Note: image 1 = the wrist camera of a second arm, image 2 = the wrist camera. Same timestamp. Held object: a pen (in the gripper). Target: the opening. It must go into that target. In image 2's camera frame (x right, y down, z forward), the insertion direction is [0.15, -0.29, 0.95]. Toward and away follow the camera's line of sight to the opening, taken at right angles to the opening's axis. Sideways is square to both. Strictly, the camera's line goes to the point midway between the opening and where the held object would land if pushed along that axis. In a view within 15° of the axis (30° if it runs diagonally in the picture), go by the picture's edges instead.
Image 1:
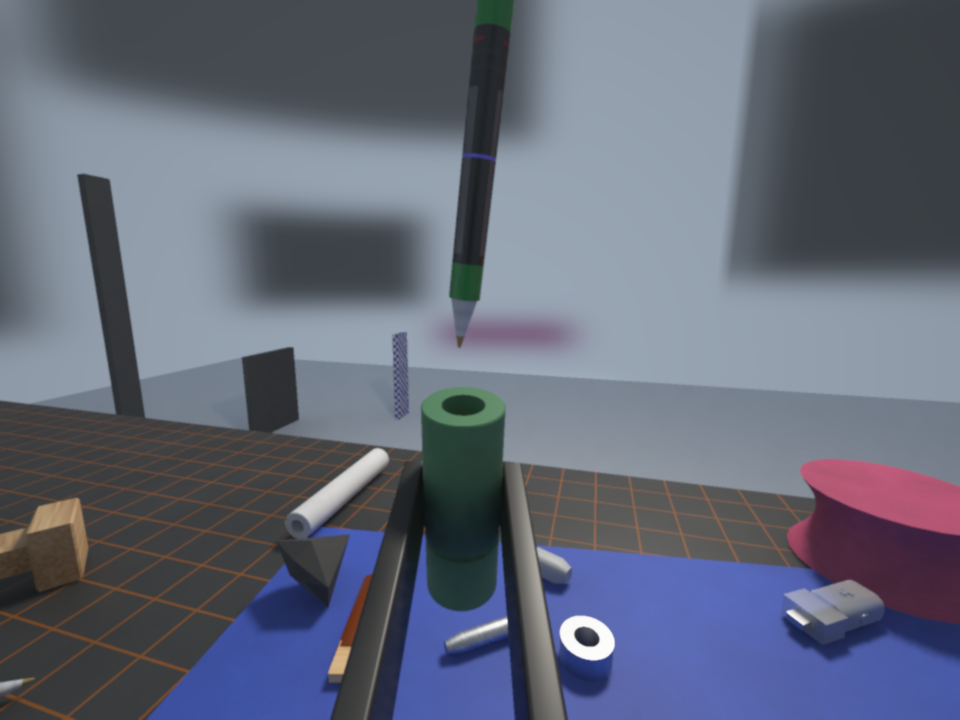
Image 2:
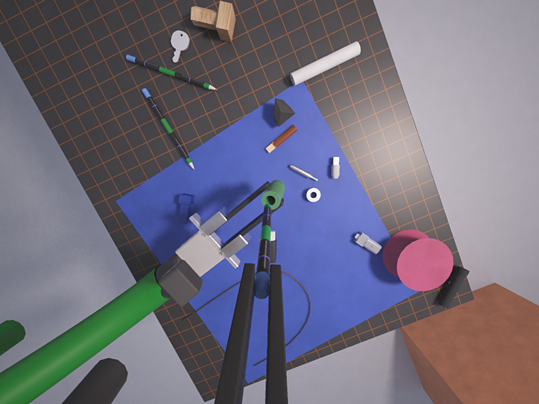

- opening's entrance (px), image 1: (463, 404)
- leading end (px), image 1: (459, 347)
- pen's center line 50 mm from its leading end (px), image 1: (482, 128)
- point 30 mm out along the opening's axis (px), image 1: (464, 293)
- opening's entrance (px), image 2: (270, 200)
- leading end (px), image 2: (268, 203)
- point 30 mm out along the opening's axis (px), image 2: (266, 208)
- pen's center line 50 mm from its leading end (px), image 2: (266, 221)
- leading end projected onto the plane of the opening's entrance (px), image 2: (270, 199)
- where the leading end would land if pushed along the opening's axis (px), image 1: (459, 403)
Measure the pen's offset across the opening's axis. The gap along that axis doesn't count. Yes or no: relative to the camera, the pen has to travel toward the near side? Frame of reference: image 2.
No
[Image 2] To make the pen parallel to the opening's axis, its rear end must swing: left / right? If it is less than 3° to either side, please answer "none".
left
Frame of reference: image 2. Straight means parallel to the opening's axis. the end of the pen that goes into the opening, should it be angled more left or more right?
right
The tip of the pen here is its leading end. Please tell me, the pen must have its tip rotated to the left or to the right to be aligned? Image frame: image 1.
To the right.
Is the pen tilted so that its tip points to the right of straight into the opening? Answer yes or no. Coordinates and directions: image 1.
no
